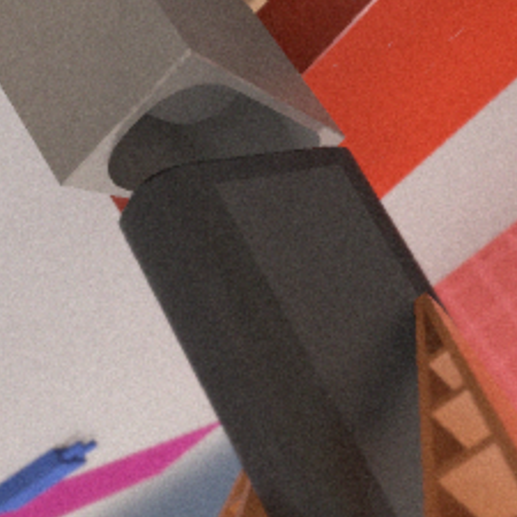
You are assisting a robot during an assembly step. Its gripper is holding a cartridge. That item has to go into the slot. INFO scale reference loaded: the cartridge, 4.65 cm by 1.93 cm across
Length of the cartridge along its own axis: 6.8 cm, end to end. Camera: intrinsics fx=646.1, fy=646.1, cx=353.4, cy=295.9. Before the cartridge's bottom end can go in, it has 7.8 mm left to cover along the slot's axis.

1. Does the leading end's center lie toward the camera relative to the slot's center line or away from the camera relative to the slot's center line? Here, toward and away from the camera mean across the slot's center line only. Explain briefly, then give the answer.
Leading end at x=243, y=182, slot at x=230, y=158
Gap along the axis ≈ 7.8 mm
Pushed straight in, it lands at x=220, y=149
Its miss has a component of 12.5 px toward the camera
Scale that way ≈ 2.73 px/mm
Offset = 12.5 / 2.73 = 4.6 mm
Answer: toward
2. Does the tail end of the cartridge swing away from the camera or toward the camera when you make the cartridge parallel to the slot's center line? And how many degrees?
2 deg toward
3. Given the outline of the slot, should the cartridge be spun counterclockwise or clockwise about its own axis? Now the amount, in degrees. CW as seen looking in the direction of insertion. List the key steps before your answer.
Across its leading end, its midline runs from x=127, y=201 to x=331, y=169
Matched to the slot, that would run from x=162, y=160 to x=299, y=198
So it's rolled about 26° counterclockwise
Answer: 26 deg clockwise
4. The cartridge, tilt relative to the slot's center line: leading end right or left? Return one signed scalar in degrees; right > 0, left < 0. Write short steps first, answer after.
Leading end at x=243, y=182
50 mm back along its center line: x=385, y=436
If it were straight, that would be at x=406, y=423
The difference has a component of 24.4 px left
At about 6.23 px/mm, that's 24.4 / 6.23 = 3.9 mm
Its tail end leans asin(3.9 / 50) = 4° that way, so its leading end points right
Answer: 4
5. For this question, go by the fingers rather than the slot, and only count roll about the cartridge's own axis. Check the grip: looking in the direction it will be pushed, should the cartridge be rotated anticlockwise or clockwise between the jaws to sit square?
It should be rotated clockwise between the jaws.
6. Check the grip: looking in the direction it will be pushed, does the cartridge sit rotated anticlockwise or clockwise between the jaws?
It sits rotated anticlockwise between the jaws.
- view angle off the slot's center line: 62 deg
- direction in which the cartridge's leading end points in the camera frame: [-0.49, -0.85, 0.18]
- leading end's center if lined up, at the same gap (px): x=251, y=190
